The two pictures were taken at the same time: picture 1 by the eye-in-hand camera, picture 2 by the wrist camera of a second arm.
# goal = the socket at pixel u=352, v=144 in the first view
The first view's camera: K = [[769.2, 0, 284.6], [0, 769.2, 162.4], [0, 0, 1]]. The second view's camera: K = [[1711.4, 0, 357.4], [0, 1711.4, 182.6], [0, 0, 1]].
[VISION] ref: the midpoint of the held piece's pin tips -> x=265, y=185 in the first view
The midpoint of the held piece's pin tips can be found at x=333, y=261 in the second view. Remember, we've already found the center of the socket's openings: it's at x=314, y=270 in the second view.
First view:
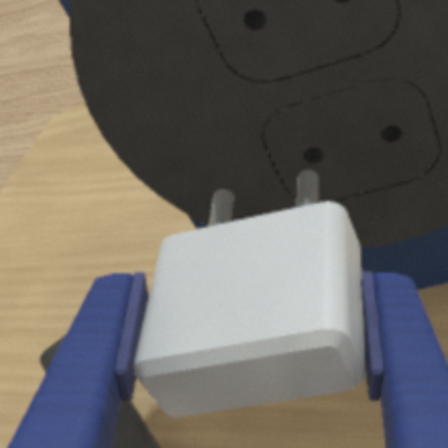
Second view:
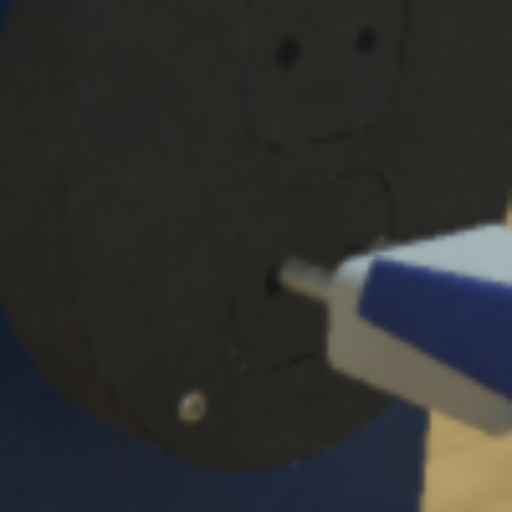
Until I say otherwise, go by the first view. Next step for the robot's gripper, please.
Tilt the held piece's tail end 2° right, pivoting on its tip. Move the held piece 0.020 m right and 0.005 m away from the camera. Then slide it straight in.
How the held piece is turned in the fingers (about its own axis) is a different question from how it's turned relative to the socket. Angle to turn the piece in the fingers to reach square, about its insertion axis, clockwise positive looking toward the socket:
+19°
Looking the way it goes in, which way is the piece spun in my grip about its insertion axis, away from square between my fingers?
Counterclockwise
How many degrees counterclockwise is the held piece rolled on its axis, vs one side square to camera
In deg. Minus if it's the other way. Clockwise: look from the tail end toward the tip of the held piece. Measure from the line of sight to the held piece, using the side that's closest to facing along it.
+24
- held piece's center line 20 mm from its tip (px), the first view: x=259, y=255
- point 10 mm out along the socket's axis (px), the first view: x=355, y=172
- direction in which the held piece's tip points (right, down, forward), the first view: [0.04, -0.65, 0.76]
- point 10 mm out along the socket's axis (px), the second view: x=359, y=285
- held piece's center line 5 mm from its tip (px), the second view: x=356, y=270
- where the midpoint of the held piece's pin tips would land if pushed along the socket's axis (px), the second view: x=244, y=230
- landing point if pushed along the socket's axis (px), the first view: x=267, y=131
